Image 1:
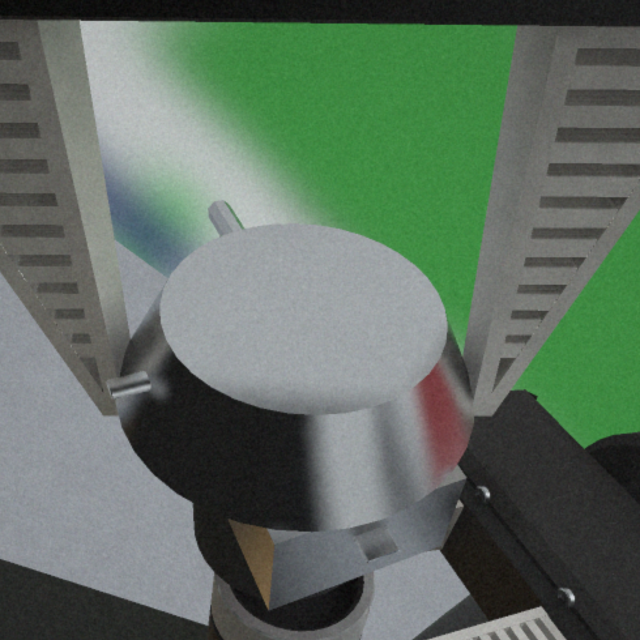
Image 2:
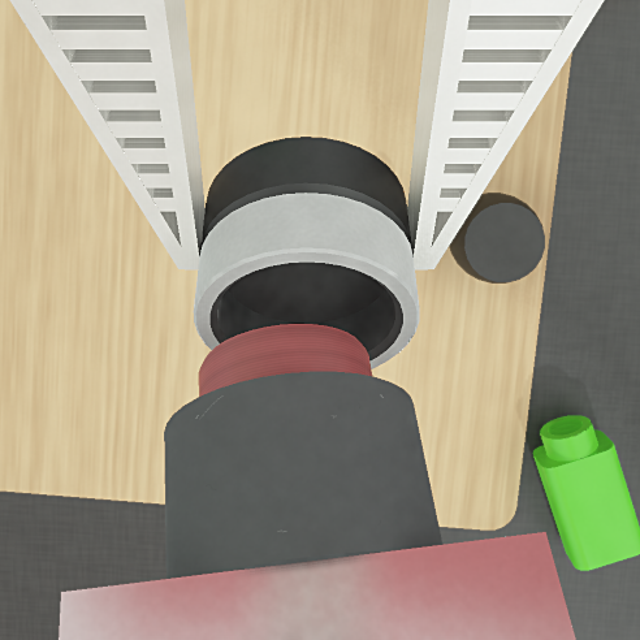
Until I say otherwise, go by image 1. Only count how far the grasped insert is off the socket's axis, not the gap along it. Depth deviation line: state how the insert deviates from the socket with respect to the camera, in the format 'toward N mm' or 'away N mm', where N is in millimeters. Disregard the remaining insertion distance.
away 1.4 mm
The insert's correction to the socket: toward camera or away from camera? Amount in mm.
Toward camera, 1.4 mm.
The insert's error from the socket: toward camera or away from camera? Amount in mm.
Away from camera, 1.4 mm.
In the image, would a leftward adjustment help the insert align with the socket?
No
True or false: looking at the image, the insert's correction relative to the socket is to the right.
True
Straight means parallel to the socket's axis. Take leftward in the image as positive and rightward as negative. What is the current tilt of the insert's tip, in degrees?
-2.5°
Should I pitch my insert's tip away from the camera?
No.
